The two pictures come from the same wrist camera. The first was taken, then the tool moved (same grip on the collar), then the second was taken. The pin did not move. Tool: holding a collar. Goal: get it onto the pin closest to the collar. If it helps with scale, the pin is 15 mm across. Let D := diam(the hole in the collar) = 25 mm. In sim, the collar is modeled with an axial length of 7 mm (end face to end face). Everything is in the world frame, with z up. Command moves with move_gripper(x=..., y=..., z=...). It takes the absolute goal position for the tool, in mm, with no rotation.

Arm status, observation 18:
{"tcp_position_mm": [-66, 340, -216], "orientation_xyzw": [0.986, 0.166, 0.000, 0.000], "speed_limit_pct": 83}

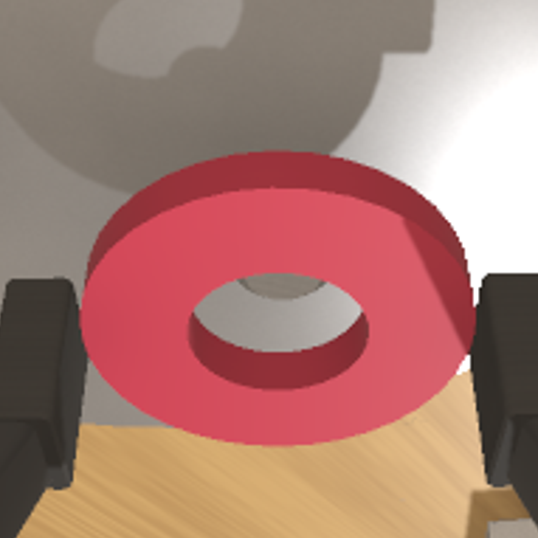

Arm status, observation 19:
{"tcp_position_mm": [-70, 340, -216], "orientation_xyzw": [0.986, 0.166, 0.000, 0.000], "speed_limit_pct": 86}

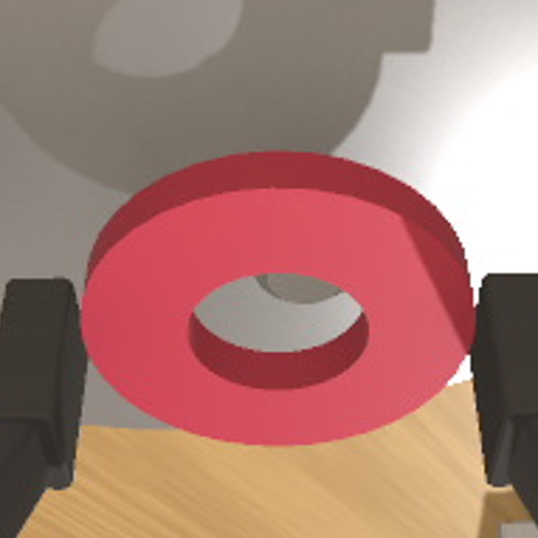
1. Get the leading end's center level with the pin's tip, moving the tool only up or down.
move_gripper(x=-70, y=340, z=-219)
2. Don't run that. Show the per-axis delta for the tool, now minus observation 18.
[-4, 0, 0]
